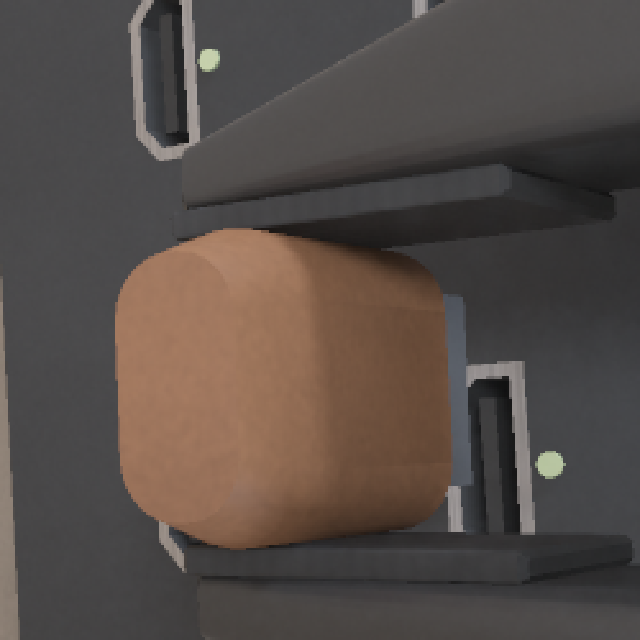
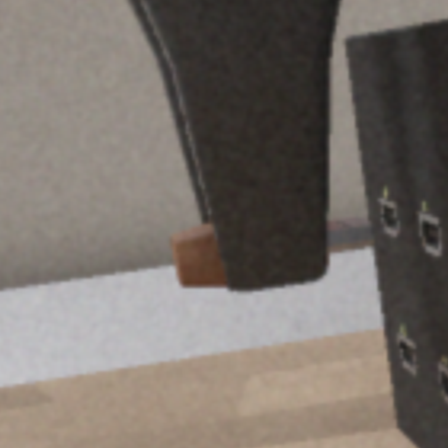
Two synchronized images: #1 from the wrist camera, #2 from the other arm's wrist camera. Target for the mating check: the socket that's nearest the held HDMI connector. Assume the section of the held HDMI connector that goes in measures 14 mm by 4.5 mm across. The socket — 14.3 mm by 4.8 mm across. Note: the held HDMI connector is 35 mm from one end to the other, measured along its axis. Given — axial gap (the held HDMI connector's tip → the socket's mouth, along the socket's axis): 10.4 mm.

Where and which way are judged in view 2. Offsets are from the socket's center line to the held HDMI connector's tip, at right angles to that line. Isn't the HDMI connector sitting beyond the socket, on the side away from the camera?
Yes
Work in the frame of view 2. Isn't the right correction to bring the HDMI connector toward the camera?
Yes
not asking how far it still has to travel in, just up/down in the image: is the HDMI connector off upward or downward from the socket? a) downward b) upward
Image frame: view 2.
b
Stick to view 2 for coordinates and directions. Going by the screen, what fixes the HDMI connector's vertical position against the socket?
Bring it lower
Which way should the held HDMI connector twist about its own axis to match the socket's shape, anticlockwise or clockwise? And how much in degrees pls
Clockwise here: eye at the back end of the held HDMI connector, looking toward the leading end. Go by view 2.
Anticlockwise, 1.5°
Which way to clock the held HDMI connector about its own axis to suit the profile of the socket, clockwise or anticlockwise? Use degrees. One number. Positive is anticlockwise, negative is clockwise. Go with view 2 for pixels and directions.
1.5
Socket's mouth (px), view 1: (487, 467)
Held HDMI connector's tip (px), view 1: (441, 392)
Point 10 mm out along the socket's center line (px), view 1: (430, 470)
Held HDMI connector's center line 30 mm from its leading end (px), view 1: (220, 388)
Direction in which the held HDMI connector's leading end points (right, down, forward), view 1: [0.67, 0.01, 0.74]
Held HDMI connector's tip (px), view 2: (367, 232)
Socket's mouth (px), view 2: (430, 234)
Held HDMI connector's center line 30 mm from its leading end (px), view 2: (203, 256)
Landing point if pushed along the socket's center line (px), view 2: (422, 223)
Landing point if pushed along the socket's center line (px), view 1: (499, 393)
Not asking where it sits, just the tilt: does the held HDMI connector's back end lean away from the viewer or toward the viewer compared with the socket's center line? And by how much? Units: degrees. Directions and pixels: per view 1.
0.0°
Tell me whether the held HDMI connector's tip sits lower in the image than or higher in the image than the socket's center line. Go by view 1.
Higher
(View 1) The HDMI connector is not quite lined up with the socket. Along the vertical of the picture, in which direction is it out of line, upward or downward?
Upward
